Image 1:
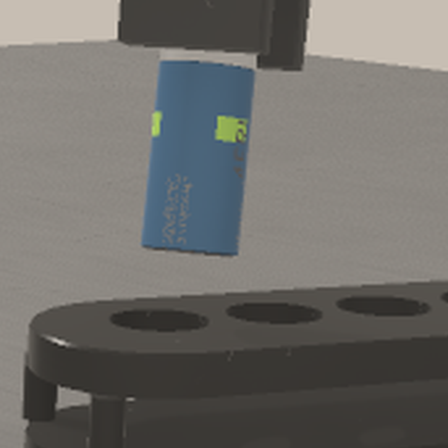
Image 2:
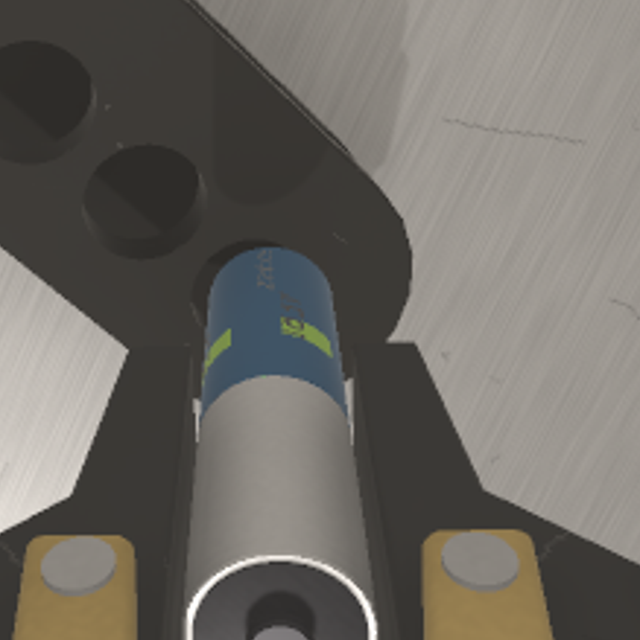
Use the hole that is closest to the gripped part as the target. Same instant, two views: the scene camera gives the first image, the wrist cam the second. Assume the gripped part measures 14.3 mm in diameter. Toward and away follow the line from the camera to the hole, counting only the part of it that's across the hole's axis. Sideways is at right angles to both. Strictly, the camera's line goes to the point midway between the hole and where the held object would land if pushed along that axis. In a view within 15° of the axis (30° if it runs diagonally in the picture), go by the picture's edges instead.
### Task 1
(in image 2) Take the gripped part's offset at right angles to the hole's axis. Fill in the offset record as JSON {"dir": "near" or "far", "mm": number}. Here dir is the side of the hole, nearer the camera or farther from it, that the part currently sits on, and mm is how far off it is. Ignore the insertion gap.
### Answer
{"dir": "near", "mm": 3.9}

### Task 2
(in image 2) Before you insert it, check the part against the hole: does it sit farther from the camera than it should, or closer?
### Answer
Closer

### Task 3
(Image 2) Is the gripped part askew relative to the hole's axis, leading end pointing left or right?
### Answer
Right

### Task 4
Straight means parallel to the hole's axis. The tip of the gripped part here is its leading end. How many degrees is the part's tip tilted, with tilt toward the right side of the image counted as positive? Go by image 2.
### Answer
11°

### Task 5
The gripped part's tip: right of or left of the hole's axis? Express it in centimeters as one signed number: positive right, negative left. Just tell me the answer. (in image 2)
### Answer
+0.19
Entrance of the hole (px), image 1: [159, 320]
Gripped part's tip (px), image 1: [189, 252]
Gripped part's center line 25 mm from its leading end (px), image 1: [206, 80]
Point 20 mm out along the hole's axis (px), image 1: [164, 182]
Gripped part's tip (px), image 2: [270, 301]
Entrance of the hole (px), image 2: [250, 294]
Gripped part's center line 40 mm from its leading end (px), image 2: [277, 541]
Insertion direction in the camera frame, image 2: [-0.18, -0.26, 0.95]
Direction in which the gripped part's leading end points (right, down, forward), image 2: [0.03, -0.27, 0.96]
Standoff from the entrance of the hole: 1.03 cm
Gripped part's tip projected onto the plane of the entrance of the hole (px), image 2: [252, 263]
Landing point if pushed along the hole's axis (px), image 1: [186, 323]
